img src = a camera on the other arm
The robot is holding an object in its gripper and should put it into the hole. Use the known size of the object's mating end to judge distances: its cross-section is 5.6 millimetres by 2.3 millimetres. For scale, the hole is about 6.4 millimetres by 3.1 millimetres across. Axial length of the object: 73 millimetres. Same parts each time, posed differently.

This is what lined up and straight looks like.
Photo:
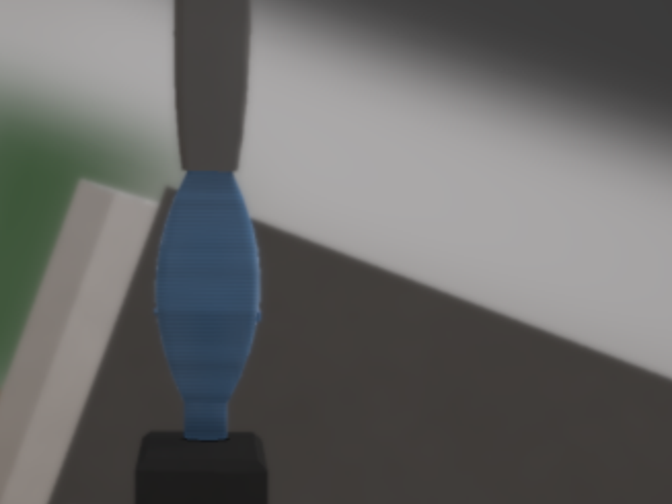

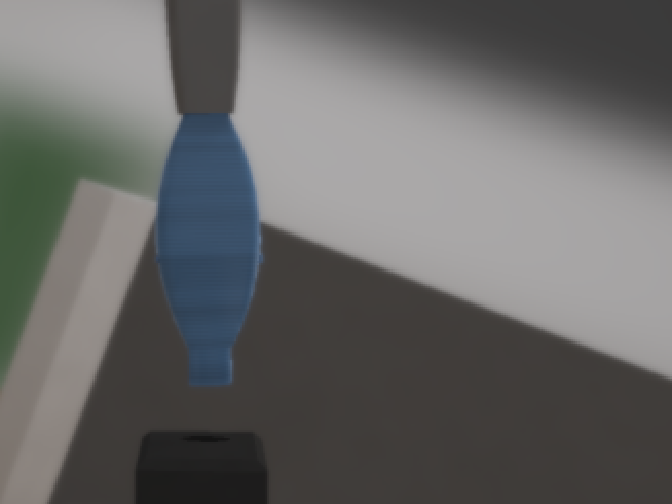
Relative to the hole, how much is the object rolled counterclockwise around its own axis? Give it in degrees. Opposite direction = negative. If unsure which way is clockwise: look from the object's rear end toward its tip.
12
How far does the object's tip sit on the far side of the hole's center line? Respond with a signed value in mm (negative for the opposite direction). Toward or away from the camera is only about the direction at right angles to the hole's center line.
-1.1
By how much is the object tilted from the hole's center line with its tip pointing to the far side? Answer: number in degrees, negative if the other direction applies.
-1

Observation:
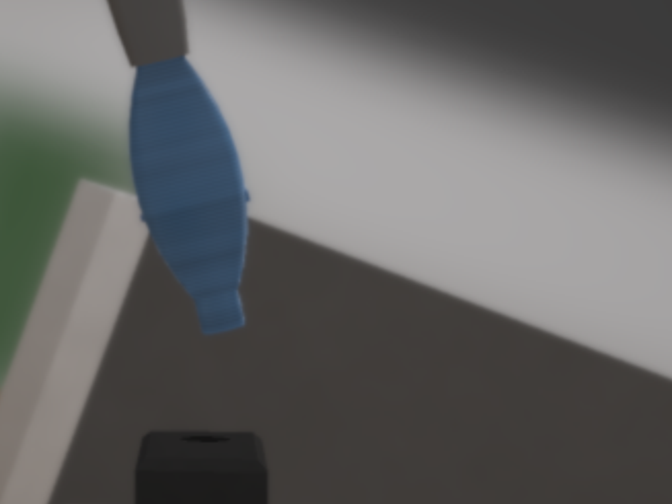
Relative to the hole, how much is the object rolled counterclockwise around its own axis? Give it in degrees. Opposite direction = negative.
2
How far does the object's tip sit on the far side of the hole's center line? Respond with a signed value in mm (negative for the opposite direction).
-3.3
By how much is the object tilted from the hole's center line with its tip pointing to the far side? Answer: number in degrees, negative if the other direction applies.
9
